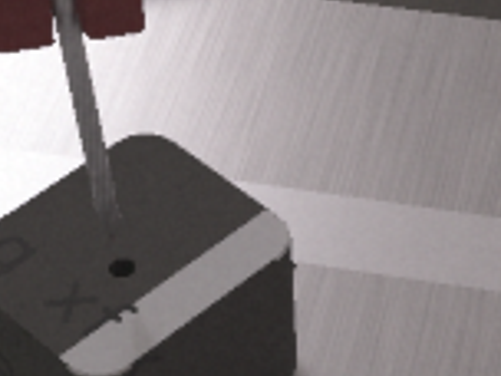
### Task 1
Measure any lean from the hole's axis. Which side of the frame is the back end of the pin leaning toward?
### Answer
Left
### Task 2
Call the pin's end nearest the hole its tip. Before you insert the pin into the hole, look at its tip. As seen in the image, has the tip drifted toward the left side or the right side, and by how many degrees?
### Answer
The right side, 2 degrees
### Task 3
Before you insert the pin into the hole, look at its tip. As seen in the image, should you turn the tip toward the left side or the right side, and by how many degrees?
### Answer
The left side, 2 degrees
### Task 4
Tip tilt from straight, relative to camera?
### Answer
3° away from the camera.
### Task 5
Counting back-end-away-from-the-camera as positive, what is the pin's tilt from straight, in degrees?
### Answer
-3 degrees
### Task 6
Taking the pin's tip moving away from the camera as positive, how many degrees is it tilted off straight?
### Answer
3°
